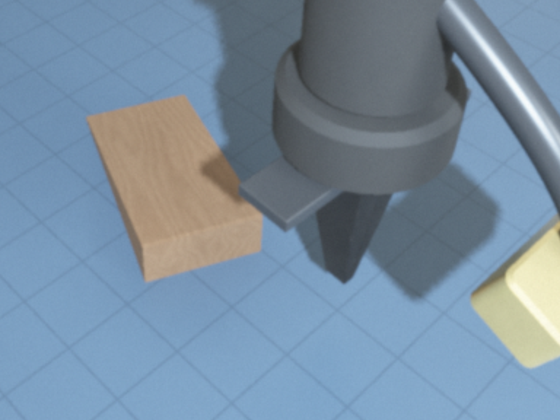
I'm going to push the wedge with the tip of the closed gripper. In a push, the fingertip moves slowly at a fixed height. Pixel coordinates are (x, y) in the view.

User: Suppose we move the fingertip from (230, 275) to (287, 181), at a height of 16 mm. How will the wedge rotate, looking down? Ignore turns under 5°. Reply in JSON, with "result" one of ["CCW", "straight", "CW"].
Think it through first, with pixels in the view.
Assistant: In the view, it goes mostly up.
The center of mass is at (175, 190). Projected to the push's height, it's at (175, 180).
The push's line passes right of the center of mass.
Pushing up, right of the center of mass, turns it counterclockwise.
Answer: {"result": "CCW"}
